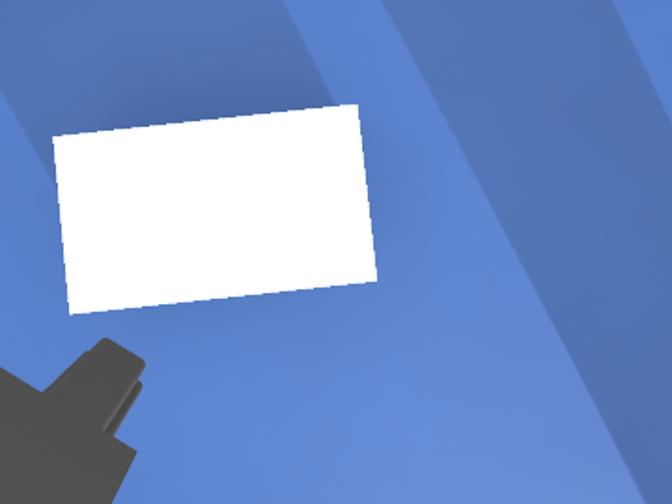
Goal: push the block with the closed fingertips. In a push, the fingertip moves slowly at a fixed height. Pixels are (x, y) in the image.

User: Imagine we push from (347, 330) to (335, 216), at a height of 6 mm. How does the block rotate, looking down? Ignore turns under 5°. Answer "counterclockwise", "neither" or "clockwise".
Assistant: counterclockwise
